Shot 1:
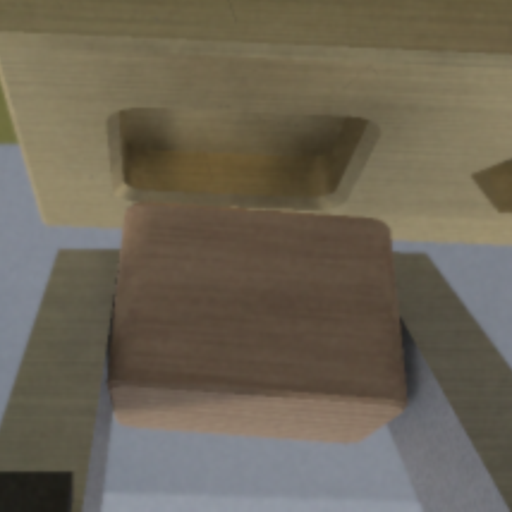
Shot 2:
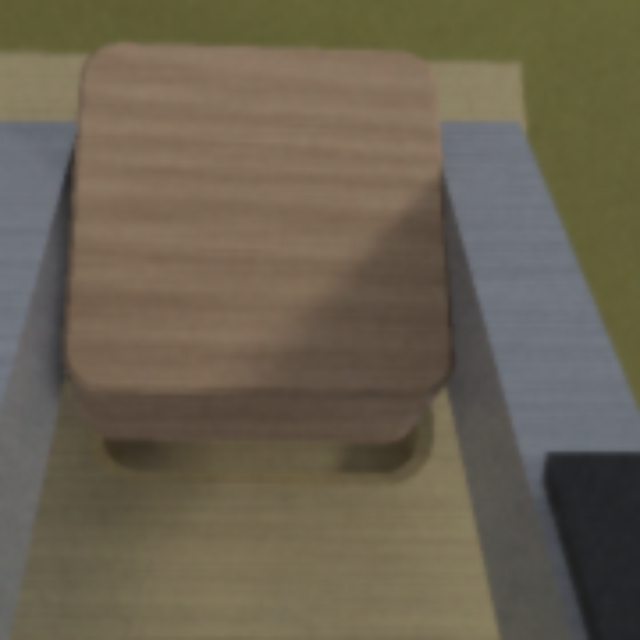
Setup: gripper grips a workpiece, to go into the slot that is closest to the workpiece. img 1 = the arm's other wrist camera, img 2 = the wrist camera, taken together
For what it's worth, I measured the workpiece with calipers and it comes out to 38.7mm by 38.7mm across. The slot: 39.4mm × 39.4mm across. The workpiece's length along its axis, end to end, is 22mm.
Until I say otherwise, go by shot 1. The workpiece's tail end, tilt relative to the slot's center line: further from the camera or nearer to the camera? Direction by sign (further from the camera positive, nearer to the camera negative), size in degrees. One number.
0
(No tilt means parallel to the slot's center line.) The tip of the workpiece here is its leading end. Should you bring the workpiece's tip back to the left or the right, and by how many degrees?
The left, 2°
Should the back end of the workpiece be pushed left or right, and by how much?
Right, 2°
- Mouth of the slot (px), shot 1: (236, 164)
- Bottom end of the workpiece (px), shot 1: (248, 248)
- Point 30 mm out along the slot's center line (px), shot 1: (237, 374)
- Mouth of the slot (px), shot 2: (261, 314)
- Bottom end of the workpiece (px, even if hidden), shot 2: (248, 279)
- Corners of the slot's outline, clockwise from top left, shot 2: (115, 171), (407, 177), (421, 471), (98, 467)
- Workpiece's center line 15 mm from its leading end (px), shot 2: (256, 233)
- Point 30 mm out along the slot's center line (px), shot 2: (270, 228)
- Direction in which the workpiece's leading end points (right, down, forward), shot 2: [-0.06, 0.40, 0.91]
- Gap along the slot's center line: 13.0 mm
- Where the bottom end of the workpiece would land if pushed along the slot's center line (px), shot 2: (246, 313)
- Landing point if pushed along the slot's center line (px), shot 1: (247, 165)
